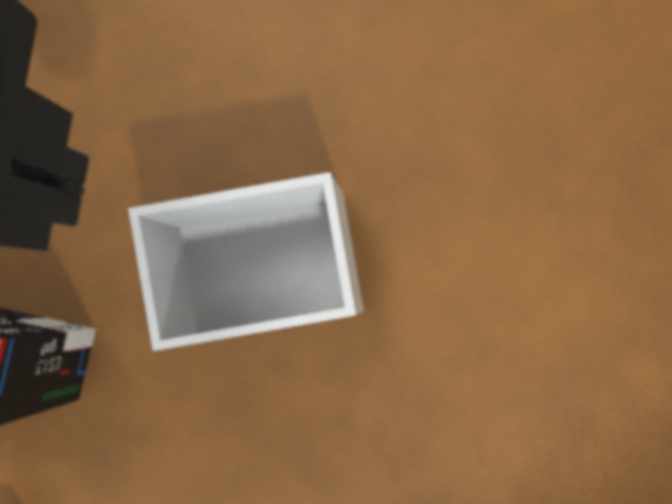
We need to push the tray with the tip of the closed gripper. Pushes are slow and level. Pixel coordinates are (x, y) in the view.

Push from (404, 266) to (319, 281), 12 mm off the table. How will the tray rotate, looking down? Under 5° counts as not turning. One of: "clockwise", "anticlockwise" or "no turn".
clockwise
